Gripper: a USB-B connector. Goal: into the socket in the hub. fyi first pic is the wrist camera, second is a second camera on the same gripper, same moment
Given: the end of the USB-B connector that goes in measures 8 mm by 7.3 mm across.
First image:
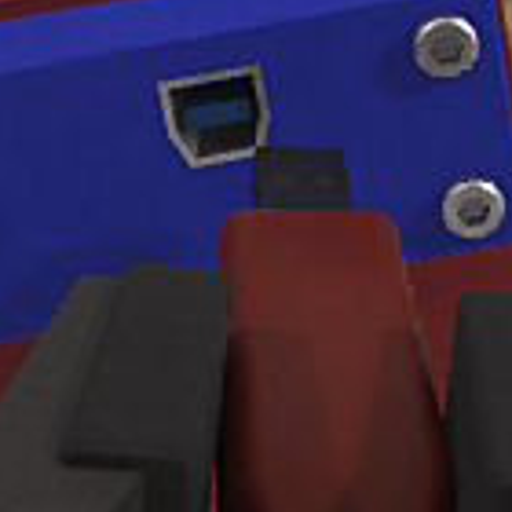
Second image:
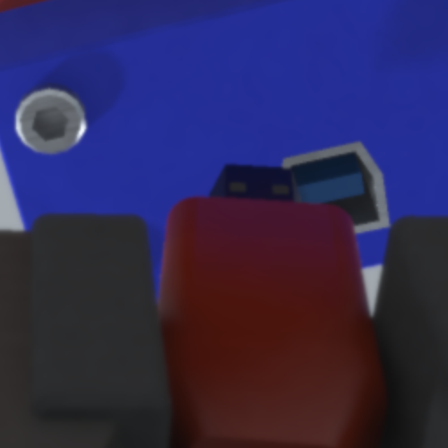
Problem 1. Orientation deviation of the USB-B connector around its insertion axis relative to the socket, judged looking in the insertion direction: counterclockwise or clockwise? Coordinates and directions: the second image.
clockwise
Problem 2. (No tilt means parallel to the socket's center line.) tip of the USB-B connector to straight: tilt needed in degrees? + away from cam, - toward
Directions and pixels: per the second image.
-7°
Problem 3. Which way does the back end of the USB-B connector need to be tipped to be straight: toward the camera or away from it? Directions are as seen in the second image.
The back end needs to be tipped away from the camera.
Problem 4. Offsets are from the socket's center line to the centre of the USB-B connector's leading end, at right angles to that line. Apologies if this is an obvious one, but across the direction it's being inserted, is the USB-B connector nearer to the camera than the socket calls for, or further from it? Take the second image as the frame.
nearer
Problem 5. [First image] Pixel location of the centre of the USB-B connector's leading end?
(295, 180)
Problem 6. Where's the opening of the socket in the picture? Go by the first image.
(217, 117)
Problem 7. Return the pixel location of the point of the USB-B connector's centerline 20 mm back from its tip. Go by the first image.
(312, 326)
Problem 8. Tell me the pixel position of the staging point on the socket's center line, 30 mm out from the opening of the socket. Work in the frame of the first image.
(190, 291)
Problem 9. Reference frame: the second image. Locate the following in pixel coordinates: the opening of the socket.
(329, 194)
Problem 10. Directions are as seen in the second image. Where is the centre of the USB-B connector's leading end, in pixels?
(253, 204)
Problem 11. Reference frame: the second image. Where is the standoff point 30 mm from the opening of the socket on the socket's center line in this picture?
(381, 375)
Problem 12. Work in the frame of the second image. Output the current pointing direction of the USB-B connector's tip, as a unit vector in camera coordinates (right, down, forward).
[0.13, -0.50, 0.86]
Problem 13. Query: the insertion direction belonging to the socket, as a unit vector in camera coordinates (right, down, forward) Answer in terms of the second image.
[0.05, -0.58, 0.81]
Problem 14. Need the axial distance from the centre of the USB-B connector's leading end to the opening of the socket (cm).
0.71
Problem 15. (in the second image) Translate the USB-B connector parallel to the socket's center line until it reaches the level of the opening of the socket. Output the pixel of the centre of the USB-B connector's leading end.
(247, 168)
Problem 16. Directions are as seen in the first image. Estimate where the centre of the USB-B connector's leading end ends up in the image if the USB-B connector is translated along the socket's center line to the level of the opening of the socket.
(295, 145)
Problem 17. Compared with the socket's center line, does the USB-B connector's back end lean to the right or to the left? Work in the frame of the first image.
right
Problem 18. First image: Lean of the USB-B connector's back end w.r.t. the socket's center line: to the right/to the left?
right
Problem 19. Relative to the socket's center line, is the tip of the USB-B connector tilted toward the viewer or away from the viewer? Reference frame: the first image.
toward
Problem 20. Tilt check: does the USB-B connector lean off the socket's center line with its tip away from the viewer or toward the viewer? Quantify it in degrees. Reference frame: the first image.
5° toward
